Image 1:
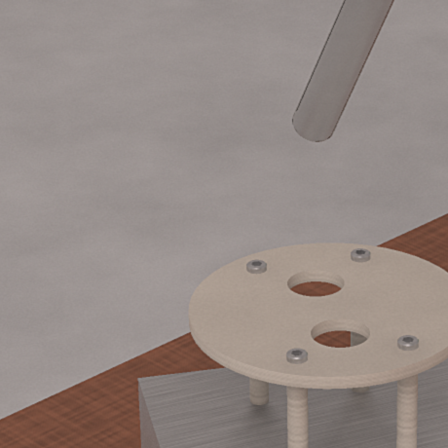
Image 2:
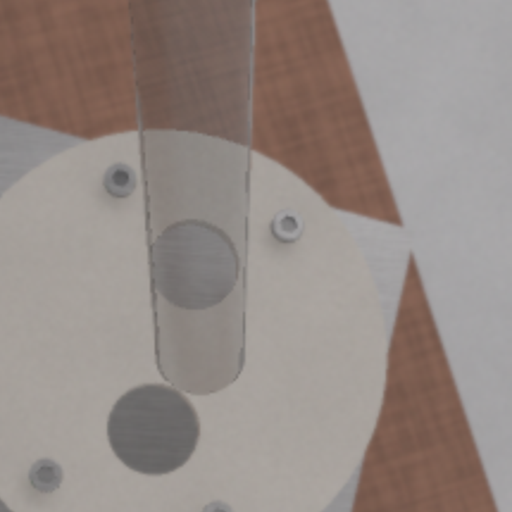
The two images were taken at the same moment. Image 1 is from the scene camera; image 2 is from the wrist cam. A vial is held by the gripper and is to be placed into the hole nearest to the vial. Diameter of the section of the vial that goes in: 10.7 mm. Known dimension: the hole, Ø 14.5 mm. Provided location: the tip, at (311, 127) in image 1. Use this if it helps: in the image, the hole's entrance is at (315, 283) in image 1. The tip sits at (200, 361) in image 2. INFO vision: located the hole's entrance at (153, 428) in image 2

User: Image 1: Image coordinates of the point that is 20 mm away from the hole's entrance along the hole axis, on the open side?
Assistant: (315, 212)
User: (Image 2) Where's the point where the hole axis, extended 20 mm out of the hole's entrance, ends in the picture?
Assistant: (165, 411)
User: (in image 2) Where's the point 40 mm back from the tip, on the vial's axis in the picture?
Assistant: (194, 95)
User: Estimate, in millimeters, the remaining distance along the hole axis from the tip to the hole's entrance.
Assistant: 44.4 mm
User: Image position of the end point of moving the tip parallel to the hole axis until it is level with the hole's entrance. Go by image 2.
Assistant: (166, 411)
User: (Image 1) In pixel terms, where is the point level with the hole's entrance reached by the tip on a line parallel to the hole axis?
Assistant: (313, 289)
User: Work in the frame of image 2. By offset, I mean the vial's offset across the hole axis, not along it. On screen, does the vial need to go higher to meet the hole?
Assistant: No
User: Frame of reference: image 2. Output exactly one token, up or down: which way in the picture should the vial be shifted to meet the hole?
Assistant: down
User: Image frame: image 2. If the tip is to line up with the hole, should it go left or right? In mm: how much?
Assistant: left, 2.0 mm
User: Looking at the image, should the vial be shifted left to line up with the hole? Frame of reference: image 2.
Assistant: Yes
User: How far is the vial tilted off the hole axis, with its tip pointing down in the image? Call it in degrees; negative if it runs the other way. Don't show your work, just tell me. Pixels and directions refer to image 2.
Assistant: 27
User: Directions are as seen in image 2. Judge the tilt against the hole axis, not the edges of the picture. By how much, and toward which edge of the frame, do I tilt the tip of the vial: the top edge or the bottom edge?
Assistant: 27° toward the top edge
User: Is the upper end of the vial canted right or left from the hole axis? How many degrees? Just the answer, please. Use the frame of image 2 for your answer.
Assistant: left, 7°
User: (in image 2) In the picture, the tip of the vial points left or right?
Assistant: right
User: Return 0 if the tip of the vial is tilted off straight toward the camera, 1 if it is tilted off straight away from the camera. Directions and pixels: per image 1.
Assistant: 1
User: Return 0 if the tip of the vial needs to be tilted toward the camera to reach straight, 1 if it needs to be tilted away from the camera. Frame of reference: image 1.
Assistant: 0
